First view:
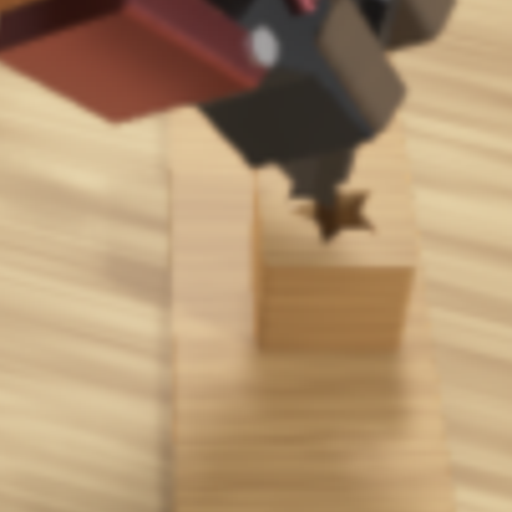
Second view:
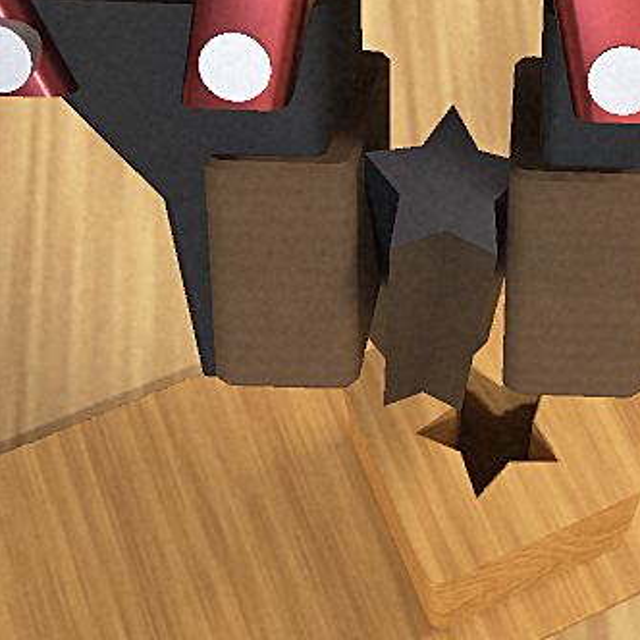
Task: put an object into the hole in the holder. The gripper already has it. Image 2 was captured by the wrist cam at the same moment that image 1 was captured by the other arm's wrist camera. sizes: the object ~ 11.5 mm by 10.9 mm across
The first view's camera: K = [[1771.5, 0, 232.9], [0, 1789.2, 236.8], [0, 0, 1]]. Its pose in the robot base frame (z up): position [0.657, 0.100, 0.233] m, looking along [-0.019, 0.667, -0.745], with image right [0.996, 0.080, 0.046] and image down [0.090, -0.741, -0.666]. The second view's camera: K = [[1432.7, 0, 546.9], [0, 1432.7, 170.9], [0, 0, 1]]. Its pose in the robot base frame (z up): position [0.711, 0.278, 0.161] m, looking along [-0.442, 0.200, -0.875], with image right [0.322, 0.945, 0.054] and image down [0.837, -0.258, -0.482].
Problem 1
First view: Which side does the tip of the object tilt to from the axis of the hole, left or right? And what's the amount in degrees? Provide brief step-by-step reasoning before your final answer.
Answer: Tip at (311, 183)
30 mm back along its center line: (349, 35)
If it were straight, that would be at (328, 36)
The difference has a component of 21.1 px right
At about 7.03 px/mm, that's 21.1 / 7.03 = 3.0 mm
Its tail end leans asin(3.0 / 30) = 6° that way, so its tip points left
=> Left, 6°
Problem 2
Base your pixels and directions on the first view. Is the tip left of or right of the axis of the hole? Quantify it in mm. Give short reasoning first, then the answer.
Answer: Tip at (311, 183), hole at (335, 210)
Gap along the axis ≈ 11.3 mm
Pushed straight in, it lands at (306, 232)
Its miss has a component of 26.5 px left
Scale that way ≈ 6.23 px/mm
Offset = 26.5 / 6.23 = 4.3 mm
=> Left, 4.3 mm
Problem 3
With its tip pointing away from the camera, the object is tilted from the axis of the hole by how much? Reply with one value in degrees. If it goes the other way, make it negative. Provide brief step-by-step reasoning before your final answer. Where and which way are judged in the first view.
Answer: Tip at (311, 183)
30 mm back along its center line: (349, 35)
If it were straight, that would be at (328, 36)
The difference has a component of 4.9 px away from the camera
At about 4.72 px/mm, that's 4.9 / 4.72 = 1.0 mm
Its tail end leans asin(1.0 / 30) = 2° that way, so its tip points towards the camera
=> -2
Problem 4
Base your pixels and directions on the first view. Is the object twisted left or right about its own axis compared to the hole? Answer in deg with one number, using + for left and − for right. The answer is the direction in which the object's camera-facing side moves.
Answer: +27
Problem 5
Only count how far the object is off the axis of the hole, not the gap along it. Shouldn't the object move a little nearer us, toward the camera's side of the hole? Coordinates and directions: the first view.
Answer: No
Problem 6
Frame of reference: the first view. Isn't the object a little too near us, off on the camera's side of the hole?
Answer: Yes
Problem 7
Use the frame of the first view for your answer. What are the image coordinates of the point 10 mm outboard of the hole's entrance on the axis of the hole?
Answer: (341, 166)
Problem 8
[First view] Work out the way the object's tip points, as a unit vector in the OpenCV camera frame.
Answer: [-0.15, 0.68, 0.72]
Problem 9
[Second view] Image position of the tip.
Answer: (425, 357)
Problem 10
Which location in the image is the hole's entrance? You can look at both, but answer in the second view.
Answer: (491, 424)
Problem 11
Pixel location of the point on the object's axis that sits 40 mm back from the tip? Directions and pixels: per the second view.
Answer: (447, 191)
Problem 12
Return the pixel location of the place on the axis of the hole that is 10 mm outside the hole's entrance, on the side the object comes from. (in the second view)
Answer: (494, 389)
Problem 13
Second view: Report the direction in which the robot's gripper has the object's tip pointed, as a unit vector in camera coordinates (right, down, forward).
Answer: [-0.11, 0.40, 0.91]
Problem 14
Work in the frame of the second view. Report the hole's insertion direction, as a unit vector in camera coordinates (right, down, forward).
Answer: [-0.05, 0.48, 0.87]
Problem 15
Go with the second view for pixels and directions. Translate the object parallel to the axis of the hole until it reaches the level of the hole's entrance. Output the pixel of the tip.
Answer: (427, 398)
